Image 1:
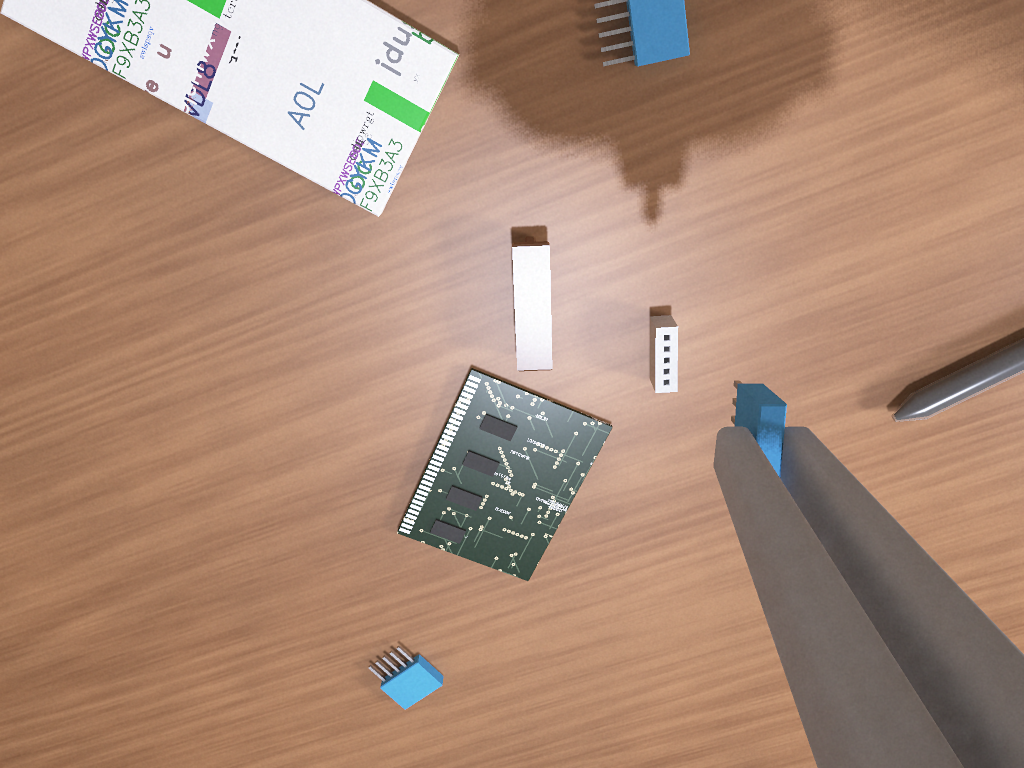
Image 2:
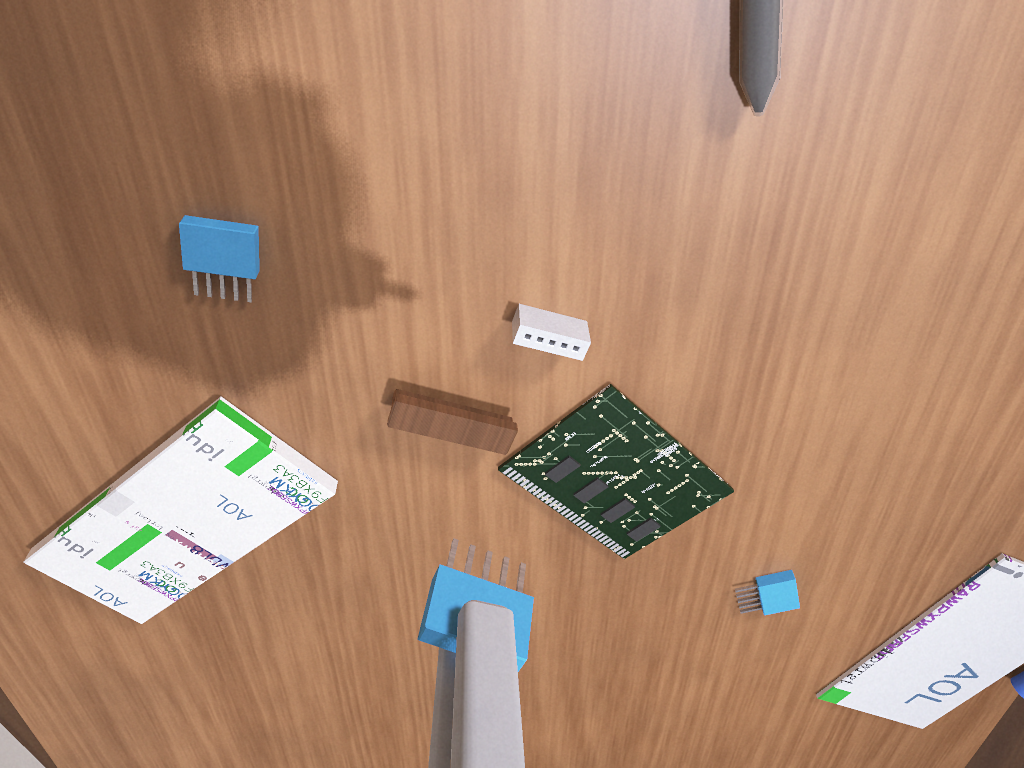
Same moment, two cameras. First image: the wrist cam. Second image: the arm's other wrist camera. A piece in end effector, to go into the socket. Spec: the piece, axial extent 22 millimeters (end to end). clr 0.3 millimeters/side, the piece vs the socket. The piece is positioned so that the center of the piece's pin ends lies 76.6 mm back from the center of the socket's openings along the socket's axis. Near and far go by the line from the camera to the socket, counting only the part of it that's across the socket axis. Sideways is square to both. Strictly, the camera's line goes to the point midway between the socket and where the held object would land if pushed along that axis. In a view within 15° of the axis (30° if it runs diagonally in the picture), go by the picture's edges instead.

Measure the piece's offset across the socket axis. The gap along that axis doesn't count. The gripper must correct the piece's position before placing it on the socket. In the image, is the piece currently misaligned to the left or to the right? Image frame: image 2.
To the left
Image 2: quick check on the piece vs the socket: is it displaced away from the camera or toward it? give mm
toward the camera, 5.4 mm
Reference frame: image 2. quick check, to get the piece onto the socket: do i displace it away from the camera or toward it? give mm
away from the camera, 5.4 mm
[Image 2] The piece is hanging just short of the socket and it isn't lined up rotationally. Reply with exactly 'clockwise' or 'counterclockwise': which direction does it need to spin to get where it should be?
counterclockwise
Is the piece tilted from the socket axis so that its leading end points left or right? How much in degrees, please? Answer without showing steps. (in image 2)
right, 8°
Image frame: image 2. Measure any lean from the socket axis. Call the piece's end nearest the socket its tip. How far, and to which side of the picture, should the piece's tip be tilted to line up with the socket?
8° to the left
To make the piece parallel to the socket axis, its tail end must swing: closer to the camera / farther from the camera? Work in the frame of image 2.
farther
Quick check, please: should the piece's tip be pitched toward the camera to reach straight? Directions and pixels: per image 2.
Yes
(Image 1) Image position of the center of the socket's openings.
(666, 360)
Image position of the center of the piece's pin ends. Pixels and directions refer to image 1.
(733, 418)
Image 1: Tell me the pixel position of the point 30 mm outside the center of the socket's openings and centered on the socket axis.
(687, 402)
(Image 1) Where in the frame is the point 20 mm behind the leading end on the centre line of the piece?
(764, 453)
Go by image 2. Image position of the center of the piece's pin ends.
(489, 552)
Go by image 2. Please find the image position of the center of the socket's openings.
(552, 343)
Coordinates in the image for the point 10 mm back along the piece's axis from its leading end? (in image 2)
(481, 593)
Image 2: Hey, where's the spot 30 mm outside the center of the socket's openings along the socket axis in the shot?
(560, 413)
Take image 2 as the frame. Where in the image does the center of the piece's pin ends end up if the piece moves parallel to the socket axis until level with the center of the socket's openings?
(488, 330)
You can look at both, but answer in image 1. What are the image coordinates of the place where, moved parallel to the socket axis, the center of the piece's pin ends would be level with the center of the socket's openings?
(663, 301)
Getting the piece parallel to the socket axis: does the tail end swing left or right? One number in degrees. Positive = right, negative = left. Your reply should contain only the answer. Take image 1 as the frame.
-4
